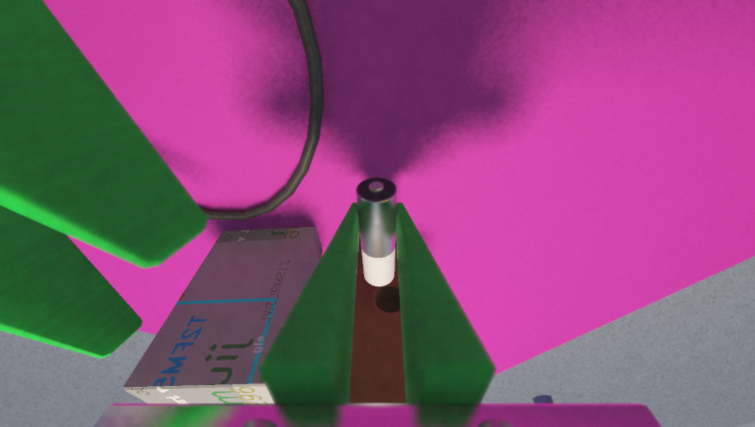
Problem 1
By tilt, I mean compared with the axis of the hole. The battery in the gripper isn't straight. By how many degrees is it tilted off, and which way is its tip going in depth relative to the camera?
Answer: 4°, tip away from the camera
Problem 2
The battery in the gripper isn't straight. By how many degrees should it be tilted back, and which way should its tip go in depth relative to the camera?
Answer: 4°, tip toward the camera
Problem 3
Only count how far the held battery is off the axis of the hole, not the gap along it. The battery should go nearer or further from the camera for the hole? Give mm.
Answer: Nearer, 2.9 mm.
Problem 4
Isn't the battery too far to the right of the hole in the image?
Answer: No
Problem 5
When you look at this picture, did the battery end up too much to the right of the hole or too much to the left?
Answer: left
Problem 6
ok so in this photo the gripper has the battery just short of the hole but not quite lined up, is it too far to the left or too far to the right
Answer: too far to the left
